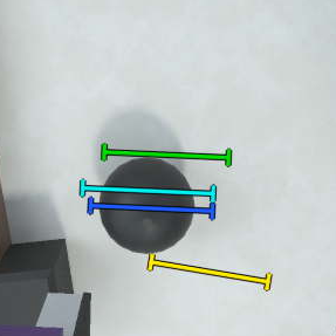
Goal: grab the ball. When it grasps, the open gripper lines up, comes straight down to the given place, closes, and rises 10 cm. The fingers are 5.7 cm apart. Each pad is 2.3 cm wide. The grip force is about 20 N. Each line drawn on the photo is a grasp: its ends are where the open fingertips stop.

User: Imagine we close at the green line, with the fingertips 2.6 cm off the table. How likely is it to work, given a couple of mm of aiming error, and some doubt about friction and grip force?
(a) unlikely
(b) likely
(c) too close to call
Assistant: a
